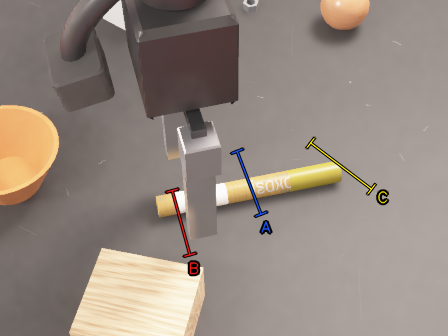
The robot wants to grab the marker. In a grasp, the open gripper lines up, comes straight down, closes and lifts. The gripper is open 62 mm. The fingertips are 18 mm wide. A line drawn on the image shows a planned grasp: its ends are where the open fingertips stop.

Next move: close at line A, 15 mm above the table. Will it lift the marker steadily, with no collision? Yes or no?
No
